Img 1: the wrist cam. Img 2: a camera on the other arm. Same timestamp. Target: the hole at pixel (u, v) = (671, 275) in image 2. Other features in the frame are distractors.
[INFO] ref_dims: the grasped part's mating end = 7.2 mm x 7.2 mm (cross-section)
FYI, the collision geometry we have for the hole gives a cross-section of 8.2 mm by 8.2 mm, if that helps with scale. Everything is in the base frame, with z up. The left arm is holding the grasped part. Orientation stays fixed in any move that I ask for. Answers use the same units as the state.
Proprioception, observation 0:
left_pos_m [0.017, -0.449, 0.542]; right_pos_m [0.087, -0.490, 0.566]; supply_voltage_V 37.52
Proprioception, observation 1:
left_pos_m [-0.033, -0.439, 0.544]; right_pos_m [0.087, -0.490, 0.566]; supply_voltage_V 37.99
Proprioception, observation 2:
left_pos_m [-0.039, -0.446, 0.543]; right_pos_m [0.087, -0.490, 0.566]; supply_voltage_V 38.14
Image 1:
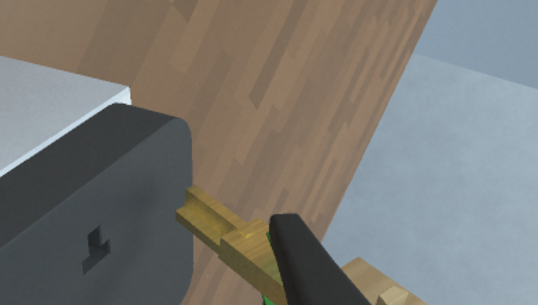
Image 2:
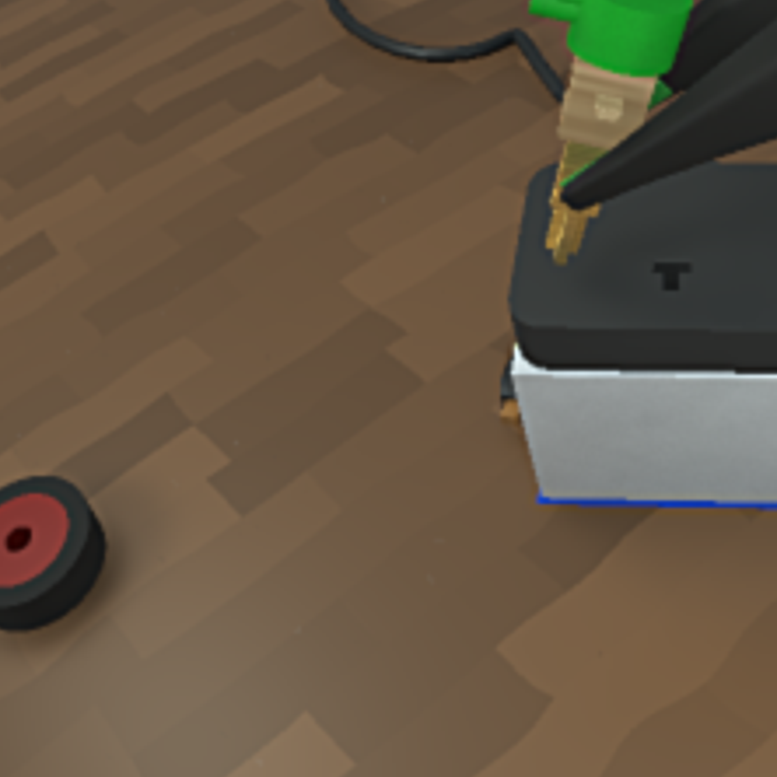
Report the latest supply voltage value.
38.14 V
